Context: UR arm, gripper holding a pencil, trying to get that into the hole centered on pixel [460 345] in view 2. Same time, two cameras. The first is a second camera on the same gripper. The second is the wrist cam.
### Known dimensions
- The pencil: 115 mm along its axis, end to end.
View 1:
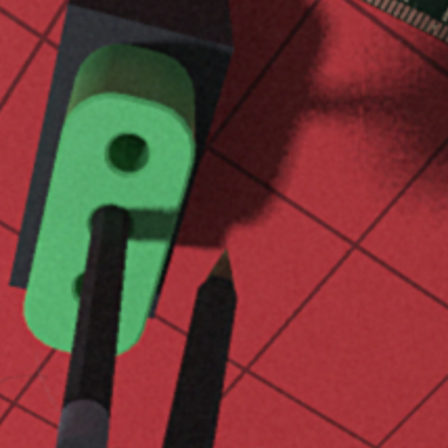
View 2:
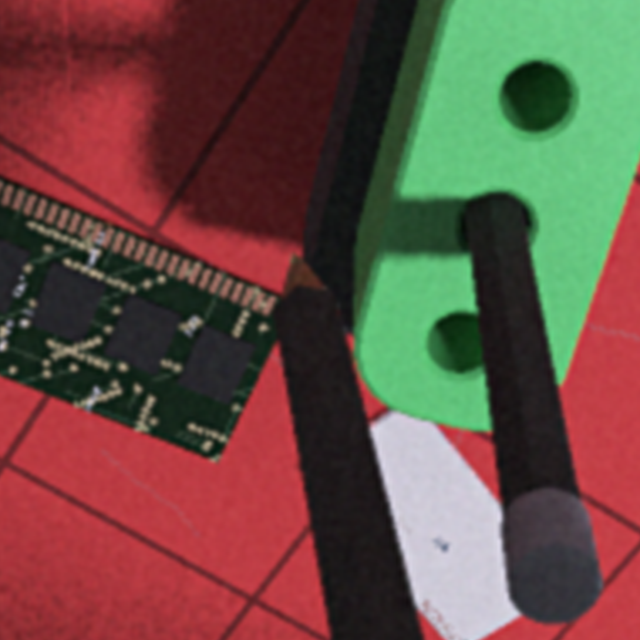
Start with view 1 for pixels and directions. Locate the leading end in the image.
x=226, y=250
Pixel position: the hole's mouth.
x=129, y=154
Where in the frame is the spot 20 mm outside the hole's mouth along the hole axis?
x=124, y=194
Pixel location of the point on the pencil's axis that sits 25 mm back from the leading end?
x=214, y=310
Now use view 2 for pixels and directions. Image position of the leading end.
x=294, y=256
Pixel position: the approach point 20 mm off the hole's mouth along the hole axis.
x=467, y=416
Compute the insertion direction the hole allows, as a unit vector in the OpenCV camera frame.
[0.00, -0.52, 0.85]
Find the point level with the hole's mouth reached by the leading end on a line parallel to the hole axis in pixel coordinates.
x=298, y=223
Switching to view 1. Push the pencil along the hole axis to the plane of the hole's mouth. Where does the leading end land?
x=224, y=228
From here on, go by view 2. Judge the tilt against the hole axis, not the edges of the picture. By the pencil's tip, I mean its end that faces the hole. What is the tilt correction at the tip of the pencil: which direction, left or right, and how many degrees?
Right, 7°
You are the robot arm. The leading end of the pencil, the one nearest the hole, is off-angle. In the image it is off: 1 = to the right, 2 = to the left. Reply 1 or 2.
2
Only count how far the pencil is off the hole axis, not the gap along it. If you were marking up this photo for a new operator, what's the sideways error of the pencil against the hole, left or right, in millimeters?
Left, 21 mm
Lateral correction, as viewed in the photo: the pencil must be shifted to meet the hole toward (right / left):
Right
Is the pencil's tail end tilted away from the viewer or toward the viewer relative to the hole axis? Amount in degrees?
0°
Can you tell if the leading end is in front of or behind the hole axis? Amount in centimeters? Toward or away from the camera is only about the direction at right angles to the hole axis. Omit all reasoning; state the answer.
1.7 cm in front
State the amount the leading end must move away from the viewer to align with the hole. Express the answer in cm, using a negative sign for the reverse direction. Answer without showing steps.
1.7
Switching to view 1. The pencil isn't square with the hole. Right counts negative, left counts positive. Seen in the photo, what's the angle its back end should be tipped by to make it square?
-7°
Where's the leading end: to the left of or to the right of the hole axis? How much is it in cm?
2.1 cm right
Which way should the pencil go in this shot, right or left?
It should go left.
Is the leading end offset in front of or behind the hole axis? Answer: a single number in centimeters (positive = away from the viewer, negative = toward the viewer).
1.7
